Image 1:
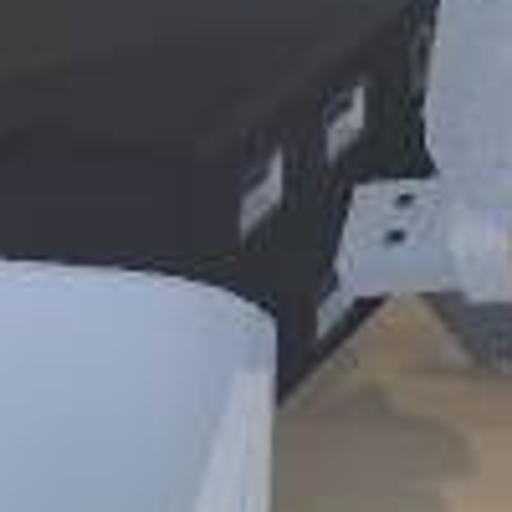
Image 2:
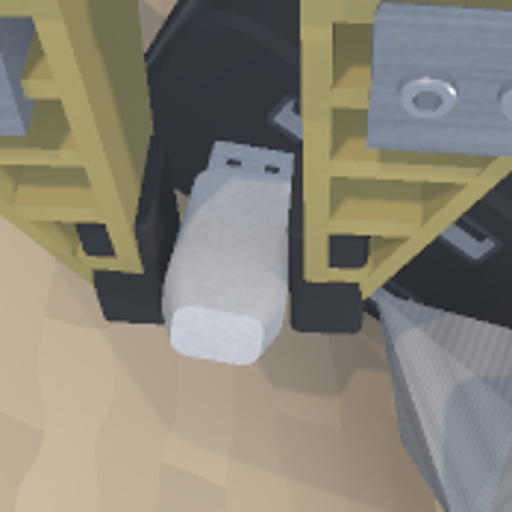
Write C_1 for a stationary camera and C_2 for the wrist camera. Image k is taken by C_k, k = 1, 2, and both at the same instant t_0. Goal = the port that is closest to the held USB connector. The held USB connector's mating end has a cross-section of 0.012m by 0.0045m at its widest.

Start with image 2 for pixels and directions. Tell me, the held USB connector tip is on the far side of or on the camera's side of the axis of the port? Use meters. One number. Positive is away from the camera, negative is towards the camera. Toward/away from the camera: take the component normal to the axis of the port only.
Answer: -0.0007

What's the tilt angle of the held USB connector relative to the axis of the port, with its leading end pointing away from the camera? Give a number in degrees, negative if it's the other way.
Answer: 13

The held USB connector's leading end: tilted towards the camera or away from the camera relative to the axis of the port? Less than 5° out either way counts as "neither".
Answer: away

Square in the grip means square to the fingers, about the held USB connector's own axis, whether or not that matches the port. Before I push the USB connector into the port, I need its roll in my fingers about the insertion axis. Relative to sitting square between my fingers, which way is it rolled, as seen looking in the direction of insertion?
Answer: Clockwise

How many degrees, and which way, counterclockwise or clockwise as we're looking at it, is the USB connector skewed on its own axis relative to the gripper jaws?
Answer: 8 degrees clockwise

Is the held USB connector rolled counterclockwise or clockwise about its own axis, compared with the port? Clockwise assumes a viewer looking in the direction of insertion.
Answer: counterclockwise

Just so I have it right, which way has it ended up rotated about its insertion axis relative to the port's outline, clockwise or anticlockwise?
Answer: Anticlockwise

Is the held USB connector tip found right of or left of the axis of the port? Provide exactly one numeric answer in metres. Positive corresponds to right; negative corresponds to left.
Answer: -0.0068

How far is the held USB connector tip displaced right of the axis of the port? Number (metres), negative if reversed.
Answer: -0.0068
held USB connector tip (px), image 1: (350, 240)
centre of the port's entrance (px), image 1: (262, 192)
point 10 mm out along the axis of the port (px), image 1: (357, 207)
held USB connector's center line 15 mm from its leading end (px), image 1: (497, 228)
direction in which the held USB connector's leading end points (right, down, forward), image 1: [-0.91, 0.11, 0.41]
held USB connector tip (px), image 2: (255, 160)
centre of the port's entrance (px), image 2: (315, 132)
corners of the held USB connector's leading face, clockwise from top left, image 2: (215, 139), (299, 153), (294, 181), (211, 166)
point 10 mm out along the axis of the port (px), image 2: (300, 174)
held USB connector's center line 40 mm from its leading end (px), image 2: (217, 333)
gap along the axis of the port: 0.0115 m
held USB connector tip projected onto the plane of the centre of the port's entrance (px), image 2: (274, 113)
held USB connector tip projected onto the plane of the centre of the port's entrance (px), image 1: (239, 223)

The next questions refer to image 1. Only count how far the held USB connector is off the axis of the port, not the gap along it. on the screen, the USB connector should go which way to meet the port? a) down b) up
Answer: b

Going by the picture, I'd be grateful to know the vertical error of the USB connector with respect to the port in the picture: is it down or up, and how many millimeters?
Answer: Down, 3.4 mm

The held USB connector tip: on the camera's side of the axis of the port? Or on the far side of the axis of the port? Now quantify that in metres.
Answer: camera's side, 0.0059 m
